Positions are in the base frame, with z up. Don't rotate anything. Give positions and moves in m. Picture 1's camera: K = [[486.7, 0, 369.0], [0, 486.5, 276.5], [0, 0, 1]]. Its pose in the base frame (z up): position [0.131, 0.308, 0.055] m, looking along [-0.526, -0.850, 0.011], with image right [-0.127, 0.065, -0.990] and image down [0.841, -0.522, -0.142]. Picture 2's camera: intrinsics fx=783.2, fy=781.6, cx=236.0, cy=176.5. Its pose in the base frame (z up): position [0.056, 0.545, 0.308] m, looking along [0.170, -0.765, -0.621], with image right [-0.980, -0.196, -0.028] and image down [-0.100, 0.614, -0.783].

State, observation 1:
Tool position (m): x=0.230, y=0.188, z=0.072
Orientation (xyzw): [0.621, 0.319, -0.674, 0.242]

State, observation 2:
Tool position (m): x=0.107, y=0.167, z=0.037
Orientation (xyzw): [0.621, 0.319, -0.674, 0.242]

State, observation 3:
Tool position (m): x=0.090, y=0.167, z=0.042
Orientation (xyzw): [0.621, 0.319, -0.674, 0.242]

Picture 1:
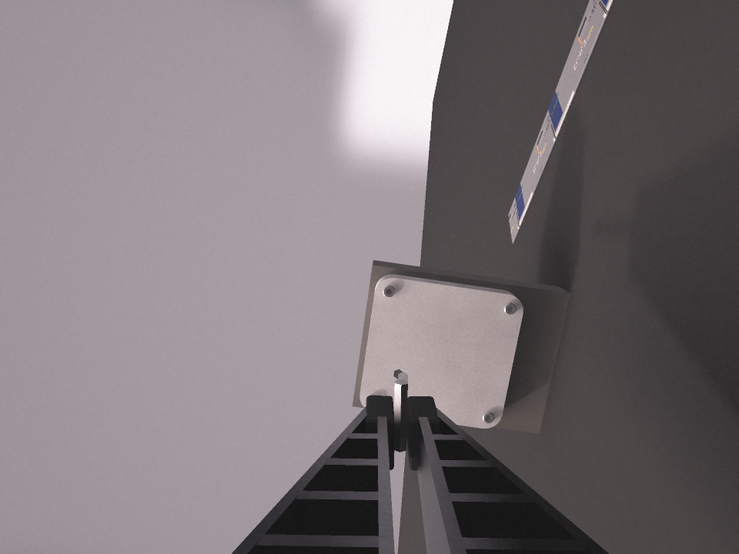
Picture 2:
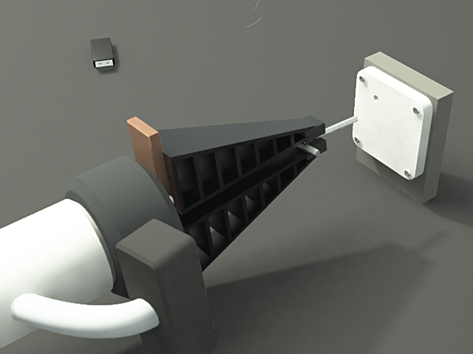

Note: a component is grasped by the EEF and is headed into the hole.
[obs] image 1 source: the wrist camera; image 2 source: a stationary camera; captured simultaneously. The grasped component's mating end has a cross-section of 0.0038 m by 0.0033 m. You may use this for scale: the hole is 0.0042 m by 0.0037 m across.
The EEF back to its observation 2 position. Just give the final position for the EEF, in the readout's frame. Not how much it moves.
x=0.107, y=0.167, z=0.037
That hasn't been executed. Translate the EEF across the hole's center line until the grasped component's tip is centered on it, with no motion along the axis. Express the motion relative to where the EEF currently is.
x=0.007, y=-0.006, z=0.000
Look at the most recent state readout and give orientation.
[0.621, 0.319, -0.674, 0.242]
